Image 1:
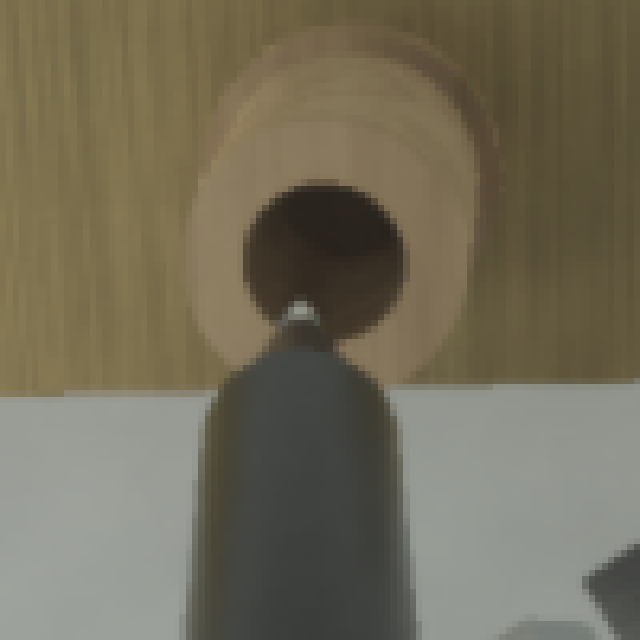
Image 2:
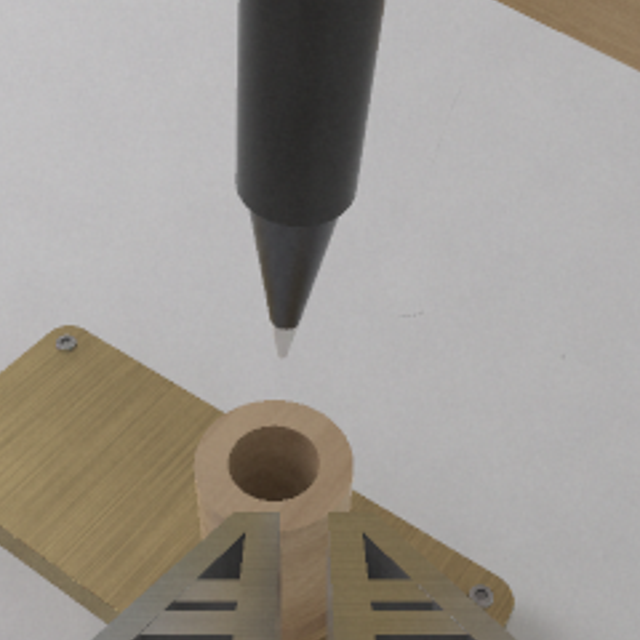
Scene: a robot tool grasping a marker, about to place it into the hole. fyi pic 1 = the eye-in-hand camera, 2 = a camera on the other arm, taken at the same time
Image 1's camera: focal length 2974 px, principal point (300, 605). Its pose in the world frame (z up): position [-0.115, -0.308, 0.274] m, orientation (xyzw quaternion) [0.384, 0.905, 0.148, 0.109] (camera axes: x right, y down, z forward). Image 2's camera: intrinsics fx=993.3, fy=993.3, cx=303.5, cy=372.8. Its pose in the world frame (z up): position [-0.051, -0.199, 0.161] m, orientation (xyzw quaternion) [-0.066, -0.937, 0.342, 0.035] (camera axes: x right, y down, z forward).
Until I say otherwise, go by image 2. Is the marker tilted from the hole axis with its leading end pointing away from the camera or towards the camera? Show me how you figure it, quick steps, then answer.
If it were straight, the marker would be seen about 41° from end-on
It's seen about 37° from end-on
Its tail end leans 41 - 37 = 4° towards the camera, so its leading end points away from the camera
=> Away
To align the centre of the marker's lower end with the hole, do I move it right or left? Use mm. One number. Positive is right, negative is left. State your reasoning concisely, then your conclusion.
Leading end at (282, 354), hole at (274, 462)
Gap along the axis ≈ 21.8 mm
Pushed straight in, it lands at (281, 453)
Its miss has a component of 7.9 px right
Scale that way ≈ 6.94 px/mm
Offset = 7.9 / 6.94 = 1.1 mm
=> -1.1
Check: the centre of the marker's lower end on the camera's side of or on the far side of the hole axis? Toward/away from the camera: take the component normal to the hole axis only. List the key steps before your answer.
Image 2: leading end at (282, 354), hole at (274, 462)
Image 1: leading end at (300, 311), hole at (324, 263)
Let g be the gap along the axis, d the offset away from image 2's camera, and s the offset to the right in image 2
s ≈ 1.1 mm
In image 2 it looks 13.8 mm out along the axis: 0.57 g + 0.82 d - 0.01 s = 13.8
In image 1 it looks 3.8 mm out along the axis: 0.25 g - 0.54 d - 0.8 s = 3.8
Solving: g = 22.0 mm, d = 1.5 mm
=> Far side
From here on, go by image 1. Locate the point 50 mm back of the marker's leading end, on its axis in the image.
(300, 562)
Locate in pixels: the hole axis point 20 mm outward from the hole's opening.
(303, 330)
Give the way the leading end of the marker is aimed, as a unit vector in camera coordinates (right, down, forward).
[0.00, -0.38, 0.93]
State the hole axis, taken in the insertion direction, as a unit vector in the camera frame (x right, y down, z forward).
[0.08, -0.35, 0.93]
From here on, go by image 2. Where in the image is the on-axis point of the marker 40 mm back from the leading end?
(303, 101)
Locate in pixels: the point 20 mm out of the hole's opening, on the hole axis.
(273, 372)
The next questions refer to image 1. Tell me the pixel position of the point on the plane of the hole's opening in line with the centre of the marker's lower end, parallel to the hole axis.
(323, 240)
